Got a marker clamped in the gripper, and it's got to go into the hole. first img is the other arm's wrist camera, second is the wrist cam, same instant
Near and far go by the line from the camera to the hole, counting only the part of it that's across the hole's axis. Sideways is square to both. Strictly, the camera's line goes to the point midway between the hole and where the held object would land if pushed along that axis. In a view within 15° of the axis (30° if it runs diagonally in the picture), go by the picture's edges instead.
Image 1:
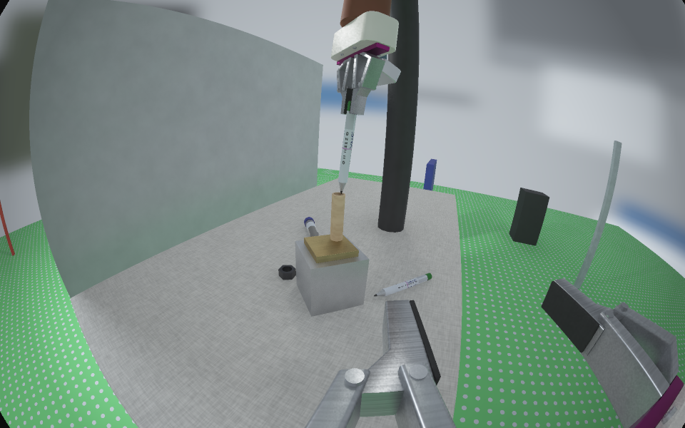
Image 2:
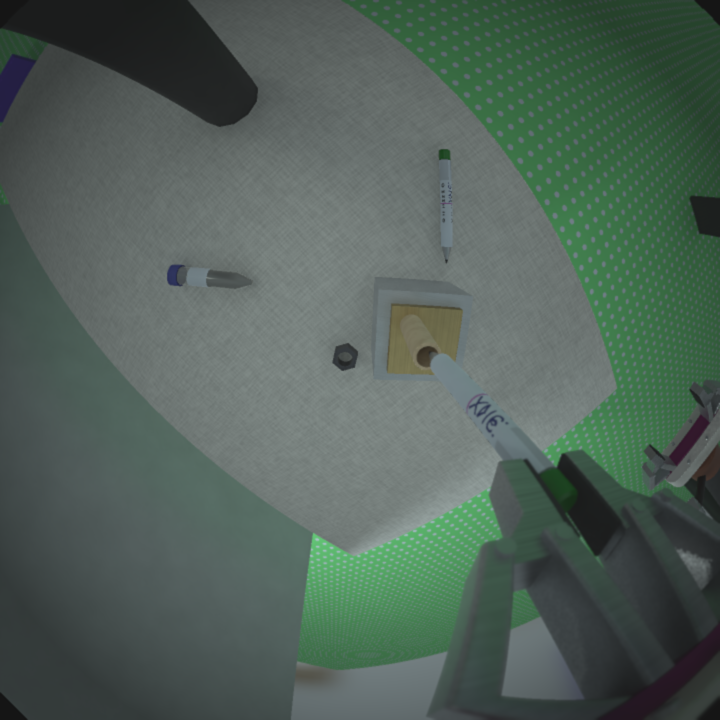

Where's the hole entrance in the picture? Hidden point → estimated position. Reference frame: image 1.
[338, 193]

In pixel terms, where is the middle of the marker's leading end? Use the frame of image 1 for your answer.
[341, 193]

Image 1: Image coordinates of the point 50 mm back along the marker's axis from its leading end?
[345, 157]

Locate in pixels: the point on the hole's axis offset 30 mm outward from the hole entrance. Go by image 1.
[339, 171]

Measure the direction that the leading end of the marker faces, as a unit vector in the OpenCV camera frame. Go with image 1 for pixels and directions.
[-0.12, 0.88, 0.45]

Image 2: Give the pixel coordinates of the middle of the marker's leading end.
[429, 352]

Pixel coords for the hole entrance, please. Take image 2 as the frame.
[427, 356]

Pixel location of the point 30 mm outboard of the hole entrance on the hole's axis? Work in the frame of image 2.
[438, 379]

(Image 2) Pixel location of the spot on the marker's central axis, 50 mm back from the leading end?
[466, 392]

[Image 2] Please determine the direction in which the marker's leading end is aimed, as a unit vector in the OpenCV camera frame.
[-0.15, -0.39, 0.91]

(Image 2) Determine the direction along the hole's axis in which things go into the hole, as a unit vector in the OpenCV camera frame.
[0.00, -0.39, 0.92]

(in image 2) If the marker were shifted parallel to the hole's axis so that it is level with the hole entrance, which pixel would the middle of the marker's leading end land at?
[429, 351]

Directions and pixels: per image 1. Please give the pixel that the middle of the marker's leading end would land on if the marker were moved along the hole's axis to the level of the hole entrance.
[341, 193]

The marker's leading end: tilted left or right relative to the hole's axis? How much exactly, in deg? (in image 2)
left, 7 degrees

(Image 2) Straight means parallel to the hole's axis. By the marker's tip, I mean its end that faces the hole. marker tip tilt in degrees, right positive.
-7

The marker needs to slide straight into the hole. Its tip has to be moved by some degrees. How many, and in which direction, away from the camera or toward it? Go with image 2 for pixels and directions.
4 degrees, away from the camera.

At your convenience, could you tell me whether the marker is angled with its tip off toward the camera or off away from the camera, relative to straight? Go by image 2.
Toward

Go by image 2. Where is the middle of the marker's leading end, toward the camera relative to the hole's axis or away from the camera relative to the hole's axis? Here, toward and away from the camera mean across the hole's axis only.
toward
